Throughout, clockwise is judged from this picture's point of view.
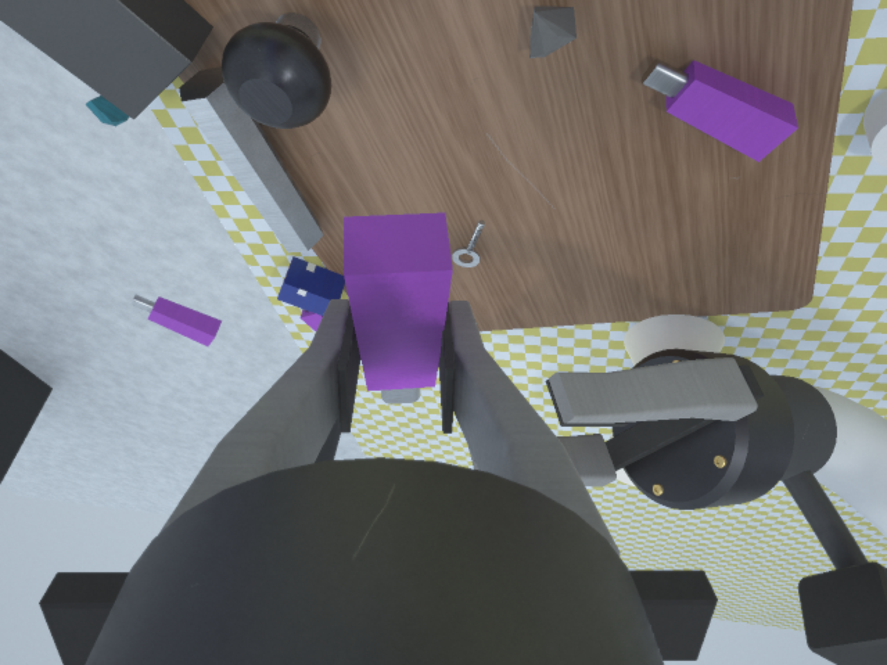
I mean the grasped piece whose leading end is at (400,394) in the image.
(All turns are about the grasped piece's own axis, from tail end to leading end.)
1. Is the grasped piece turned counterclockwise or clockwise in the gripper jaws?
Counterclockwise

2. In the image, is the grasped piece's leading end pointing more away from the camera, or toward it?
Away
